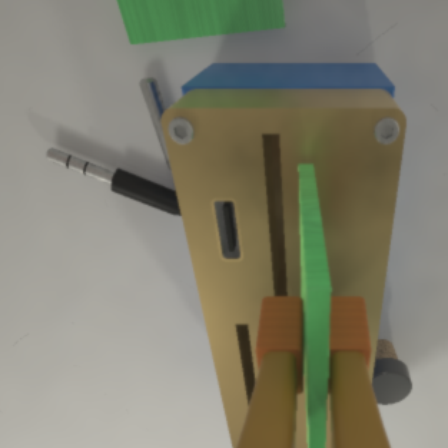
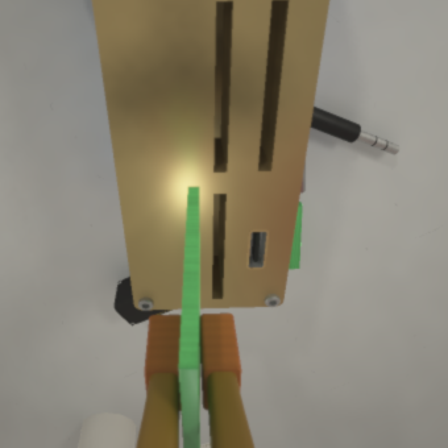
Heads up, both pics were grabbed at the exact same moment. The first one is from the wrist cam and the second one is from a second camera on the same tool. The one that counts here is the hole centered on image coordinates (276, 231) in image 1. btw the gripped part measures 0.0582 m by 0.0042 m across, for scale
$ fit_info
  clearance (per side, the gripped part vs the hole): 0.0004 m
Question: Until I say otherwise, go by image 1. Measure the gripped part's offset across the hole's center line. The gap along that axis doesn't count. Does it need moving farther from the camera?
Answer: No.
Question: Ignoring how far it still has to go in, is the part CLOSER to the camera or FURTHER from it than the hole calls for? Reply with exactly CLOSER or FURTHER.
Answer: FURTHER
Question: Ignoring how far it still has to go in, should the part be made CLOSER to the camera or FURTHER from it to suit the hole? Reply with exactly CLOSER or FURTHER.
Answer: CLOSER
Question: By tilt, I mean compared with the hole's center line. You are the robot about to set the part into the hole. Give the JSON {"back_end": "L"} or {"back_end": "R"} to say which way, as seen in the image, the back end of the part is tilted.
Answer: {"back_end": "R"}
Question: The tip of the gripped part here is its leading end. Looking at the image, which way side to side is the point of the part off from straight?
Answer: Left
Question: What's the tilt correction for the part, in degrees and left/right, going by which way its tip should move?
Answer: 3° right
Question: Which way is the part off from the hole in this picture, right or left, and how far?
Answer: Right, 10.5 mm
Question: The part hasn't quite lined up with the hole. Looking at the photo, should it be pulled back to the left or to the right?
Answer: It should be pulled back to the left.
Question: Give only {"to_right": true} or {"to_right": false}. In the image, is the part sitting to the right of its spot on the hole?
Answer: {"to_right": true}
